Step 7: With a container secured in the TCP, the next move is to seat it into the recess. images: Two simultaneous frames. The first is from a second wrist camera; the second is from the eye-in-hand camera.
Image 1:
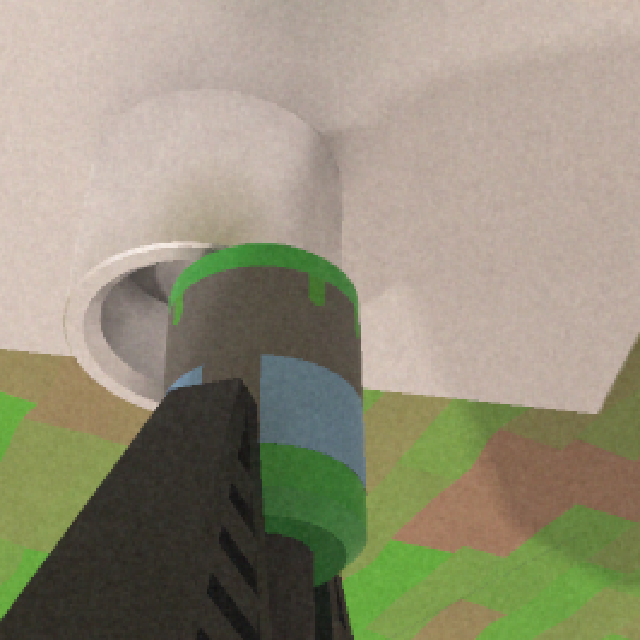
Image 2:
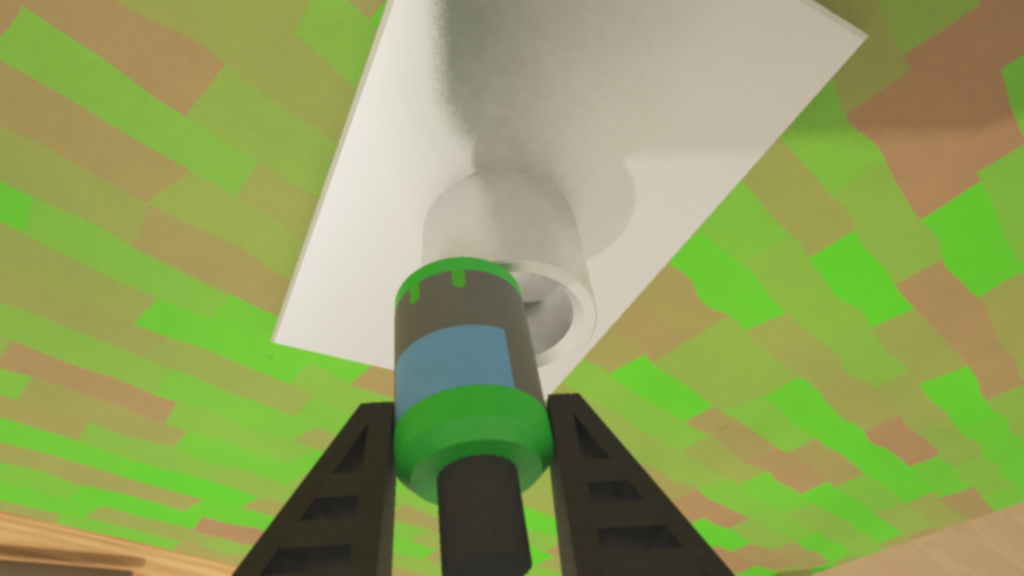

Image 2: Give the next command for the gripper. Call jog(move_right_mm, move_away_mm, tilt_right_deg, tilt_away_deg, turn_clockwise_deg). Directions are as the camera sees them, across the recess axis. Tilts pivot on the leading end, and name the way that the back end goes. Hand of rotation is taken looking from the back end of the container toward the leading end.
jog(8.6, 11.7, -4, 1, 0)
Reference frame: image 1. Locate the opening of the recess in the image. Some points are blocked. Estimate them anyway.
(201, 341)
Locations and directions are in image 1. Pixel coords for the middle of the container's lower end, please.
(265, 292)
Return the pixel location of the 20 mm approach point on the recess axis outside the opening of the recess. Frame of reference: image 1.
(186, 479)
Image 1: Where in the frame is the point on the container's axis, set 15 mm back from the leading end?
(263, 403)
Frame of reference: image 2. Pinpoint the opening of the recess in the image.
(508, 327)
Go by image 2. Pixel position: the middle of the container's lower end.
(458, 296)
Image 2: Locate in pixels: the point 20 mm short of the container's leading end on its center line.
(468, 393)
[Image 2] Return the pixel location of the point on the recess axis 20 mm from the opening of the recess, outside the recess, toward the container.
(517, 420)
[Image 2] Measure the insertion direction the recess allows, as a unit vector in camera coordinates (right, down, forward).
[-0.07, -0.70, 0.71]
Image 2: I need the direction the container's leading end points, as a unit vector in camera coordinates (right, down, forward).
[-0.14, -0.69, 0.71]
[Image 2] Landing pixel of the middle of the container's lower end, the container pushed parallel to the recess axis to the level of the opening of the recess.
(457, 285)
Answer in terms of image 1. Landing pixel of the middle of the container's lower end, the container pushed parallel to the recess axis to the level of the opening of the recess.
(266, 274)
